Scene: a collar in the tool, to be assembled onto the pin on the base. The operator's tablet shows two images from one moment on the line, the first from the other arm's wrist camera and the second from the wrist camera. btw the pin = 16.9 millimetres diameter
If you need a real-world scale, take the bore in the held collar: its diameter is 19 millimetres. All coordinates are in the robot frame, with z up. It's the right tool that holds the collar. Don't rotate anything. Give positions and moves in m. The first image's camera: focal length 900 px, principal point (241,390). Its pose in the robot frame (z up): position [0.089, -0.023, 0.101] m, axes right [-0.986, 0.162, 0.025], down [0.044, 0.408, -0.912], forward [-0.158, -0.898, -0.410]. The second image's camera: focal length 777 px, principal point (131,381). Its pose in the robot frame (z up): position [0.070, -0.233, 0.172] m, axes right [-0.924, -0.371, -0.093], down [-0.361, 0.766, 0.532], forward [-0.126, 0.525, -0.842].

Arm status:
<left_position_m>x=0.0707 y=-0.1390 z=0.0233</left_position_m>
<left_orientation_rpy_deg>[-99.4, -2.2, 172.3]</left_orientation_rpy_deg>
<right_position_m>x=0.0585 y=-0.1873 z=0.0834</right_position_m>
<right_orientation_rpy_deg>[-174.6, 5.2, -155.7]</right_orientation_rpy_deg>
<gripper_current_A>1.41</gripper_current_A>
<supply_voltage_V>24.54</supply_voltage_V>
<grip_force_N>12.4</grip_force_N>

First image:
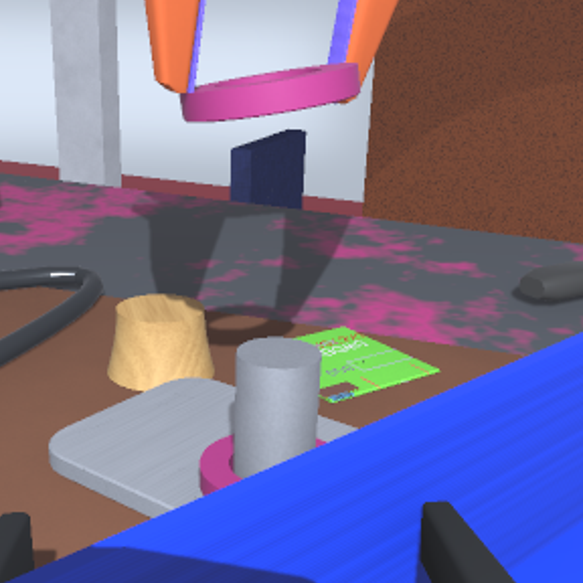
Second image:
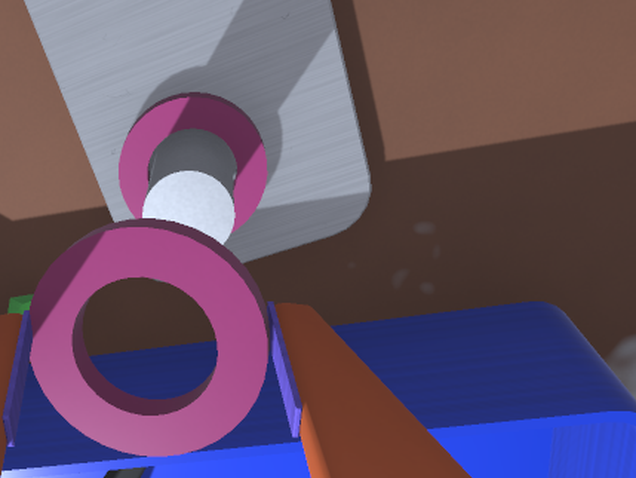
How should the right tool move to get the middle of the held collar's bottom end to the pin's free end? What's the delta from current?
x=-0.0035 y=-0.0006 z=-0.0469

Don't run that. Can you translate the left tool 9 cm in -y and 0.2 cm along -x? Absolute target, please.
x=0.0687 y=-0.2290 z=0.0233
